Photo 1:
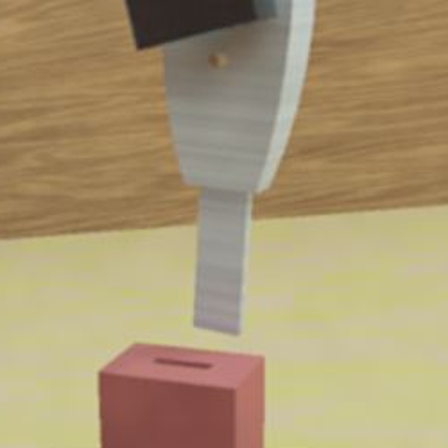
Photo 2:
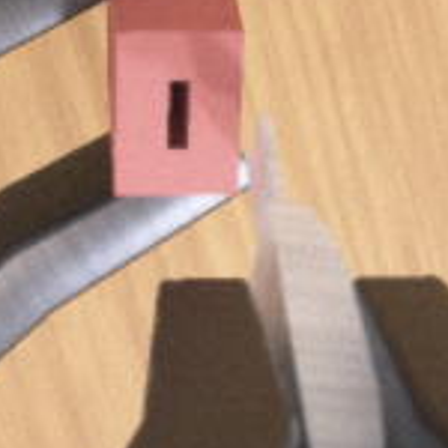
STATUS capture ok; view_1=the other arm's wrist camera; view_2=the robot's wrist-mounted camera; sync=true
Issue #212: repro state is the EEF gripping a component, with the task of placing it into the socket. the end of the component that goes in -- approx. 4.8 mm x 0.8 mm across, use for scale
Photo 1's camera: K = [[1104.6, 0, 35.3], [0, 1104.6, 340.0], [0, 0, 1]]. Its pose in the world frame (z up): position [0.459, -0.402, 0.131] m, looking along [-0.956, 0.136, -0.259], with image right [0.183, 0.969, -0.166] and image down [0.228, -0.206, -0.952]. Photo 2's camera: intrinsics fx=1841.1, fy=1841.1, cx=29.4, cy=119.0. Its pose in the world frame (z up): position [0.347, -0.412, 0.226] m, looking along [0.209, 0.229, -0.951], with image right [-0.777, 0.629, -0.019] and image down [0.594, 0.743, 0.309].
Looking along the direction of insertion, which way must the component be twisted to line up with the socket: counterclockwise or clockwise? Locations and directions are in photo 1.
counterclockwise

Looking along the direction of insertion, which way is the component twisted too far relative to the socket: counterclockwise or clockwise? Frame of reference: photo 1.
clockwise

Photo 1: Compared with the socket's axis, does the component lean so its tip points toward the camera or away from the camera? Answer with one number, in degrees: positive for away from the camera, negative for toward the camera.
+2

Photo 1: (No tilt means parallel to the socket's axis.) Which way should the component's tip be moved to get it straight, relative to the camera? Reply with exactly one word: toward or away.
toward

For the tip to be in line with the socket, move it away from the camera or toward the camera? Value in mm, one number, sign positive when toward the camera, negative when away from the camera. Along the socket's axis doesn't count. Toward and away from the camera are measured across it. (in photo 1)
+5

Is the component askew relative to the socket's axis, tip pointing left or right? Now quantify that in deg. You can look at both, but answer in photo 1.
left, 3°
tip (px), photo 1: (217, 331)
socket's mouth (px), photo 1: (182, 363)
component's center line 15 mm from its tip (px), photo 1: (226, 172)
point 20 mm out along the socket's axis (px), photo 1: (179, 141)
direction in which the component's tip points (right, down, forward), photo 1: [0.00, 0.94, 0.35]
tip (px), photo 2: (258, 142)
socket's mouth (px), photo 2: (178, 115)
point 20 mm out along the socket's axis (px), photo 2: (198, 254)
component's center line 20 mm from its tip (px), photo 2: (287, 304)
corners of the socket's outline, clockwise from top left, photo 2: (168, 80), (190, 80), (188, 149), (167, 150)
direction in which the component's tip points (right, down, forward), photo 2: [0.02, -0.48, 0.88]
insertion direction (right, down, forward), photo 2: [0.01, -0.43, 0.90]
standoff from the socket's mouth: 2 mm
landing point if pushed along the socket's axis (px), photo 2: (256, 133)
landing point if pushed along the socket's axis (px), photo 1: (217, 346)

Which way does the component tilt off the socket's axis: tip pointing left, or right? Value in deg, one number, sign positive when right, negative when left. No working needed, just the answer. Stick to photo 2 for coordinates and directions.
+1
